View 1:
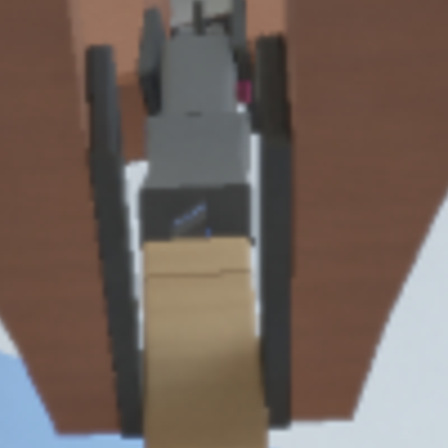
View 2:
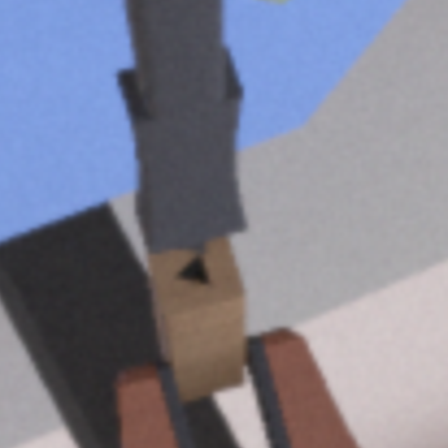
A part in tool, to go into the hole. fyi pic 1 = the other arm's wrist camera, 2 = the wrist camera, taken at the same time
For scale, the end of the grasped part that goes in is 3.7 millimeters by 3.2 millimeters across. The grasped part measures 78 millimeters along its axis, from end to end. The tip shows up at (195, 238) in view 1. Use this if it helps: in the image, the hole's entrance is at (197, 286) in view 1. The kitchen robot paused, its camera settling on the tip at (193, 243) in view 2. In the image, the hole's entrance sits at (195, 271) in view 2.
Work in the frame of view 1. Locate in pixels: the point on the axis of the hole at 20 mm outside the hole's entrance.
(192, 189)

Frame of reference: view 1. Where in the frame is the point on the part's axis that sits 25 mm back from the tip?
(197, 160)

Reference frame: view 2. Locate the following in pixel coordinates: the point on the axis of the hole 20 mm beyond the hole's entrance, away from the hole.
(189, 205)

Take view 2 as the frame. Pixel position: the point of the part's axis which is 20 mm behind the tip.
(184, 146)

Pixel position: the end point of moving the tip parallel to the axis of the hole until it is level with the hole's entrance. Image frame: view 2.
(195, 272)

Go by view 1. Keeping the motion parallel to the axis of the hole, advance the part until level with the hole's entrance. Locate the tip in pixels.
(197, 285)

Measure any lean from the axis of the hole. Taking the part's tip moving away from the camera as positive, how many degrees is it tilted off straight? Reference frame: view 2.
-8°

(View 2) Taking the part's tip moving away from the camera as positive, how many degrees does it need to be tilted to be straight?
8°

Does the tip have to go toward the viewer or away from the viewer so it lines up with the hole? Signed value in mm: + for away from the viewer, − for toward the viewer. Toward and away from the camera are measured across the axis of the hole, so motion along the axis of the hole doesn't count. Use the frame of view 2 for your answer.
0.2

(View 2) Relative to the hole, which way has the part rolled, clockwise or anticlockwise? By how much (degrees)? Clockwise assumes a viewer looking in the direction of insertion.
Hard to tell from this view: somewhere between 11° clockwise and 17° anticlockwise. I'd look again from closer, or from another side.

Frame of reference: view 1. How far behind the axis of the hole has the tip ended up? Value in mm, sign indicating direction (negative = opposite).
-0.2

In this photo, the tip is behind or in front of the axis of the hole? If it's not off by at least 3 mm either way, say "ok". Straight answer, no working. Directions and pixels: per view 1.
ok
